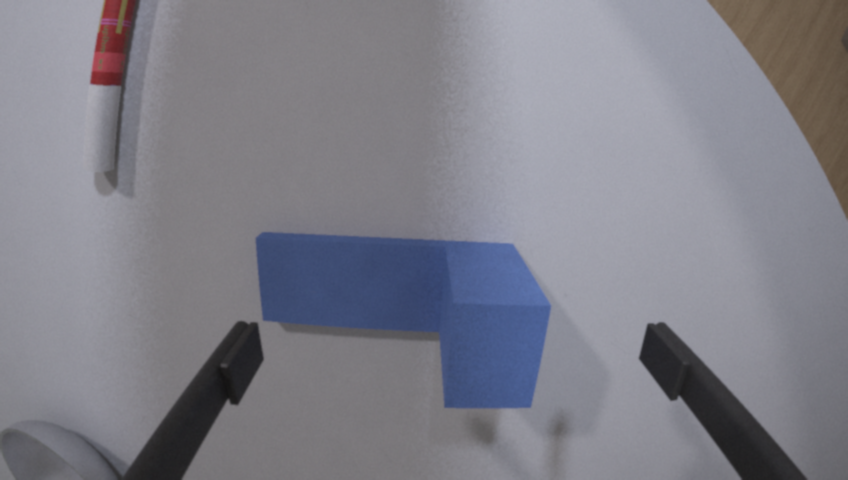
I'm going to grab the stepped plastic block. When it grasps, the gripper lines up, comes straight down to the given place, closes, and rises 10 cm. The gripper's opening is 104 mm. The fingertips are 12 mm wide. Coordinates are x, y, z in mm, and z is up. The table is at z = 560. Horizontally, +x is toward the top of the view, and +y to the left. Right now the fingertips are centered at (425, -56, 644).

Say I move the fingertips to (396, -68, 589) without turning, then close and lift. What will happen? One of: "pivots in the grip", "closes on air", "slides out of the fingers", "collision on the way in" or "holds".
holds

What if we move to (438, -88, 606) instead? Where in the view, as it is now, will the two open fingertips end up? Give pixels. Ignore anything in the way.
(389, 247) and (677, 250)

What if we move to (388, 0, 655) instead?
(118, 438) and (439, 478)

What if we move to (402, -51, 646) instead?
(254, 410) and (613, 411)

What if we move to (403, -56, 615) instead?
(298, 353) and (595, 353)

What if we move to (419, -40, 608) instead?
(254, 302) and (554, 306)

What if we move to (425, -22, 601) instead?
(214, 276) and (499, 282)

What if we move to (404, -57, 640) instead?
(279, 394) and (624, 392)
